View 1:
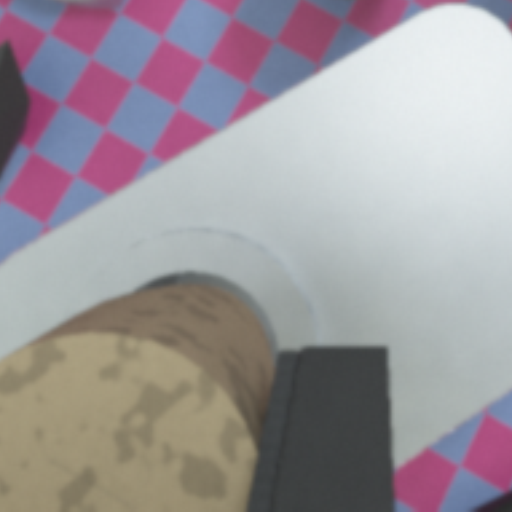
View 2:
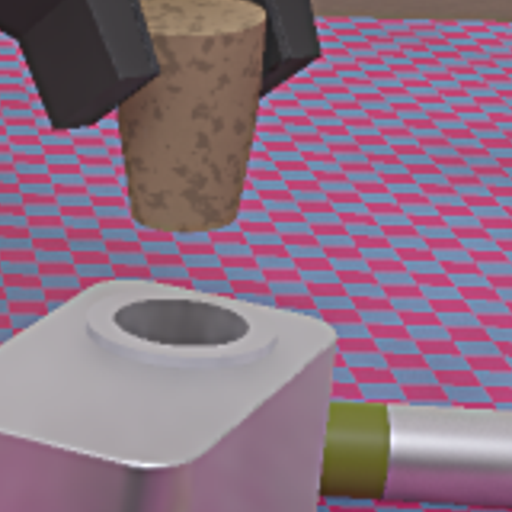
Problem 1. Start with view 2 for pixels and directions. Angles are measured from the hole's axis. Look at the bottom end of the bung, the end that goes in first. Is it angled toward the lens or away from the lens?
away
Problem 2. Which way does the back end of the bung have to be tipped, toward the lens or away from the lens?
Away from the lens
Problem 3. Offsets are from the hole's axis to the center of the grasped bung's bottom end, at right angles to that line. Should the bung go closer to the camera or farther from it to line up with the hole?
Farther
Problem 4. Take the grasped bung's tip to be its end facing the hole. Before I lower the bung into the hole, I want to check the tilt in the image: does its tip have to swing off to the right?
No
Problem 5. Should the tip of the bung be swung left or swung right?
It should be swung left.
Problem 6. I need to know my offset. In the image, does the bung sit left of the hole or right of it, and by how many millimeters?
Left of it, 1.2 mm
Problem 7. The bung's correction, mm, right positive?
1.2 mm
